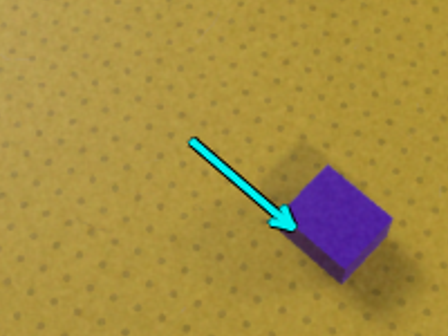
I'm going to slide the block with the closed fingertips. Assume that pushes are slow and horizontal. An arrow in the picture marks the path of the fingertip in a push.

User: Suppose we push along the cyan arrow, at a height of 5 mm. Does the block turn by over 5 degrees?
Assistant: Yes.
